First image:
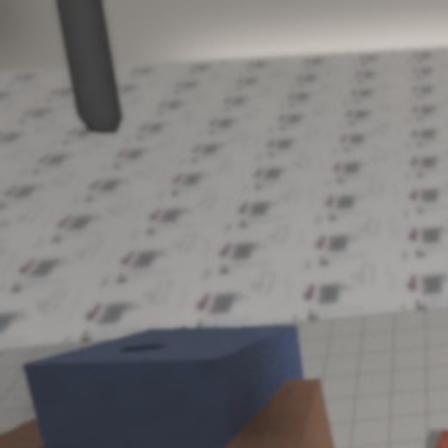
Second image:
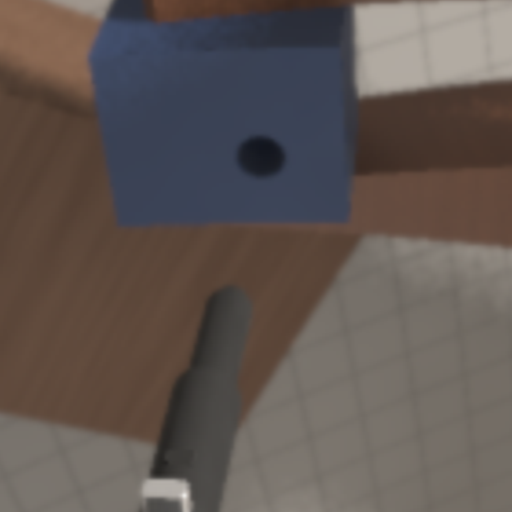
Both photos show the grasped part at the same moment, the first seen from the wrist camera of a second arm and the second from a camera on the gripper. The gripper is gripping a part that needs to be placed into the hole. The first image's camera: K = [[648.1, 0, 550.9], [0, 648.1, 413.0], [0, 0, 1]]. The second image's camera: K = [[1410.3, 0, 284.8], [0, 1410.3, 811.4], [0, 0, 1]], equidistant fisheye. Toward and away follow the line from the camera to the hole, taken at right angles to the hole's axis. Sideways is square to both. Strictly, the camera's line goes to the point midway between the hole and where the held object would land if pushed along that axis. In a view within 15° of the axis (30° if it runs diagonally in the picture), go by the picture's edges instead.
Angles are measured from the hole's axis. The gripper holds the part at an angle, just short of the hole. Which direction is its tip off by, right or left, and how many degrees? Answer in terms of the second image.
Right, 2 degrees

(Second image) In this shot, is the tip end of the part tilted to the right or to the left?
It's tilted to the right.
